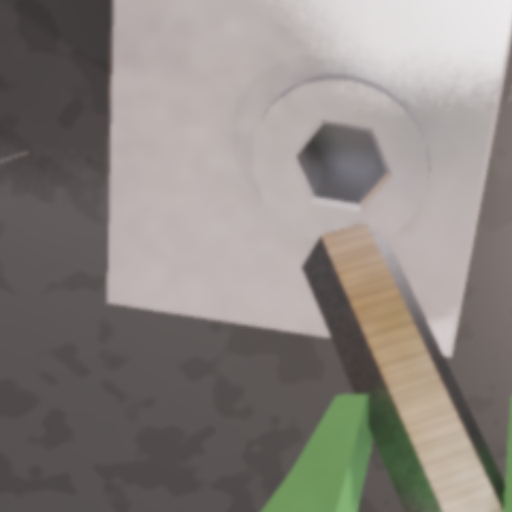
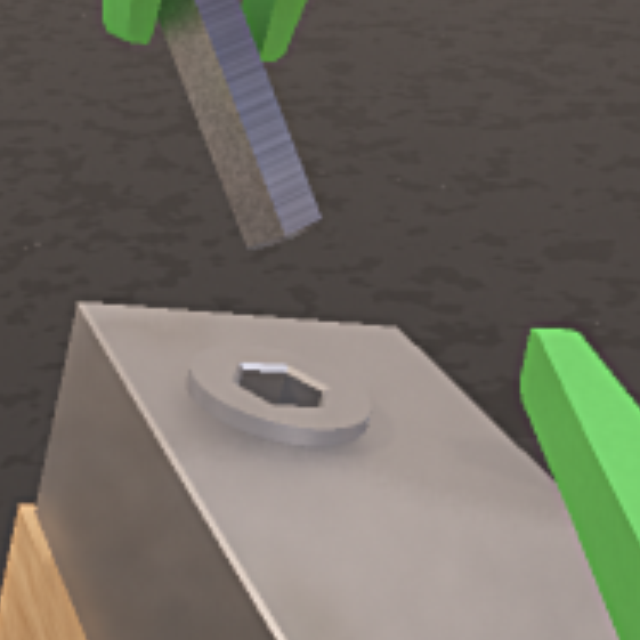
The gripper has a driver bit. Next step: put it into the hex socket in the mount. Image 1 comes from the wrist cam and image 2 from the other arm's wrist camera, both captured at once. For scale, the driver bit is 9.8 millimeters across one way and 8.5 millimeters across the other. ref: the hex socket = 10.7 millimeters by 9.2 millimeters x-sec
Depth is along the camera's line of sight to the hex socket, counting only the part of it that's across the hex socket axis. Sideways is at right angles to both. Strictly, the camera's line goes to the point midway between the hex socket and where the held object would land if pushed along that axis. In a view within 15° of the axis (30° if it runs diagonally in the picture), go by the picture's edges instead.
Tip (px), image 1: [344, 250]
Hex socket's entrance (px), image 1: [341, 166]
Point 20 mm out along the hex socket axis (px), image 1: [318, 233]
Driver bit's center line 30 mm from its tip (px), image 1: [449, 484]
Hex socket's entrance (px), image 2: [280, 384]
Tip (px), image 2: [284, 235]
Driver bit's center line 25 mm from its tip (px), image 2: [201, 18]
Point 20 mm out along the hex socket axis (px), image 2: [324, 216]
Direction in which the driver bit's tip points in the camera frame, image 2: [0.37, 0.92, 0.11]
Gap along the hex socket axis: 16.4 mm
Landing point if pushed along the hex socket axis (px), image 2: [250, 370]
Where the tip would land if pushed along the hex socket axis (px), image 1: [359, 194]

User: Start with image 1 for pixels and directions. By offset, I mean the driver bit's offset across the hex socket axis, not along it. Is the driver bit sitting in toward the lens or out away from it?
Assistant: out

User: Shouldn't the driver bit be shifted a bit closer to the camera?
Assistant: Yes

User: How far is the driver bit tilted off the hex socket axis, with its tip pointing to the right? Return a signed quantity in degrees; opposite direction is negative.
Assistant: -30

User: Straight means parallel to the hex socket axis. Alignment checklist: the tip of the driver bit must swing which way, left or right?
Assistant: right

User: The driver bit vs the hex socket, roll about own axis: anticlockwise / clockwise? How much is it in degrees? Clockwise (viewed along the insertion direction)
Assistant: Anticlockwise, 13 degrees

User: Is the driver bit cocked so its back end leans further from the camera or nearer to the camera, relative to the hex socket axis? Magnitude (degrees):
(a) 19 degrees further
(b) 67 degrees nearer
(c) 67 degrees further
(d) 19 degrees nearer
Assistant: a
